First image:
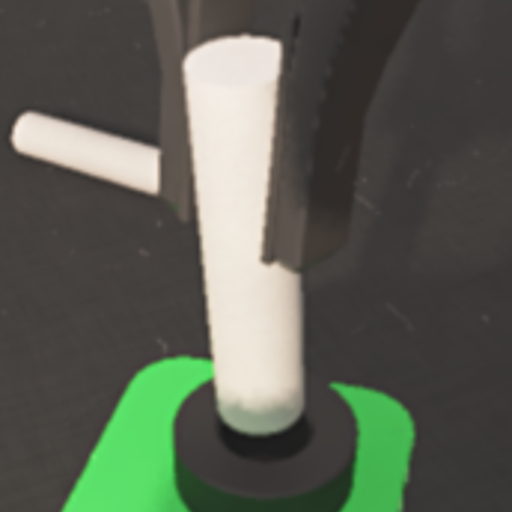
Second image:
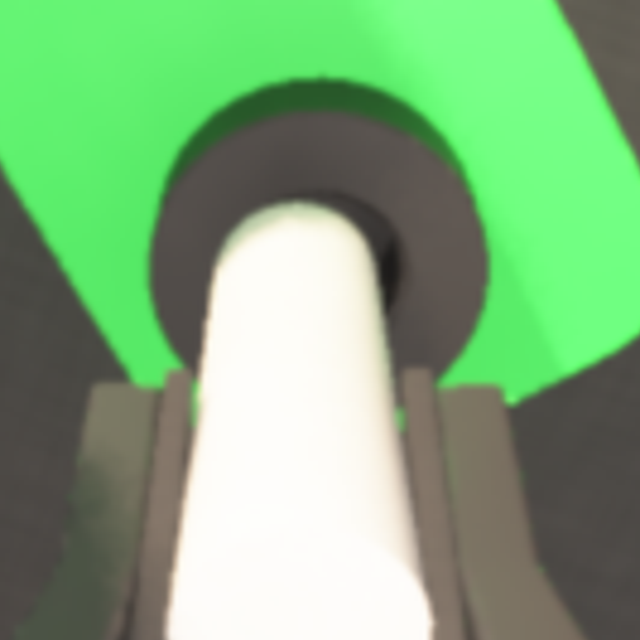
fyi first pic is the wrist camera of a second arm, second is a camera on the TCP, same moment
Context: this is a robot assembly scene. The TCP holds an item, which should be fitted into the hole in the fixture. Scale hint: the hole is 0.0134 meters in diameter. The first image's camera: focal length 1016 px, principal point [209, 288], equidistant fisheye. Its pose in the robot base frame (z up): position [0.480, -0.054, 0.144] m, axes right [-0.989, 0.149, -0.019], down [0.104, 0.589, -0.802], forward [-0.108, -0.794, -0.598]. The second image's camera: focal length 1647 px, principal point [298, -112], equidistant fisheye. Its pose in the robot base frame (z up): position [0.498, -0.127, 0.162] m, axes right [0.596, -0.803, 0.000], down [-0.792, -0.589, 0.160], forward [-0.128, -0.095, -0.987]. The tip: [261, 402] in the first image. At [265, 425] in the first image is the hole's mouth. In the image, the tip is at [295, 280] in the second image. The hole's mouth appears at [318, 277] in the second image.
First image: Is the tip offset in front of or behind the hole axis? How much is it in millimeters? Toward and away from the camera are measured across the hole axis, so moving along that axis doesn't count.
In front, 3.6 mm

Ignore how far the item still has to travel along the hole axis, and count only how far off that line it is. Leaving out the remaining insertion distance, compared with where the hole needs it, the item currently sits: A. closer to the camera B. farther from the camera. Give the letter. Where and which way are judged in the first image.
A

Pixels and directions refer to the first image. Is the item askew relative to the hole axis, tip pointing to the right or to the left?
Right

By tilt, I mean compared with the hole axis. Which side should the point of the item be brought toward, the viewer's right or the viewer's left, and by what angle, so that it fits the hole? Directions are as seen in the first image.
The viewer's left, 3.1°

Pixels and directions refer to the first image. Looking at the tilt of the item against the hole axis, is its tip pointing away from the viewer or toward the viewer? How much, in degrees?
Away, 3.0°

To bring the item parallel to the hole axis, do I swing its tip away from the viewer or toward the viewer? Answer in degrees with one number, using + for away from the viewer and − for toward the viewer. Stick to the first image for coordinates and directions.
-3.0
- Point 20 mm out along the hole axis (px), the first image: [267, 319]
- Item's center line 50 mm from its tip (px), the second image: [299, 612]
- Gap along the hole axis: 8.2 mm
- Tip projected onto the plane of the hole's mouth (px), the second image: [295, 240]
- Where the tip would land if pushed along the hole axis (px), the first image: [260, 443]
